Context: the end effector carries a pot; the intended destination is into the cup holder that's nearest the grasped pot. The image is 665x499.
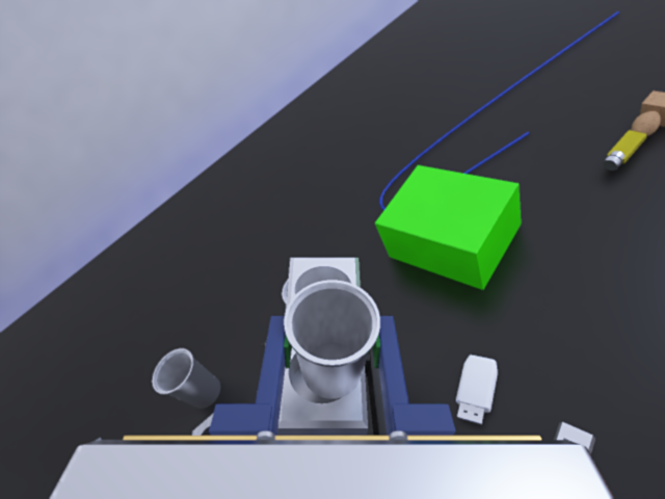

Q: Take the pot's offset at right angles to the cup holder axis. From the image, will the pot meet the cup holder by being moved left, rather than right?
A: Yes
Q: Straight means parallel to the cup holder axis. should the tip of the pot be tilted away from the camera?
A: no
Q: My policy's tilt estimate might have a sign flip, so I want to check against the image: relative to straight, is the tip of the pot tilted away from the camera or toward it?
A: The tip is tilted away from the camera.
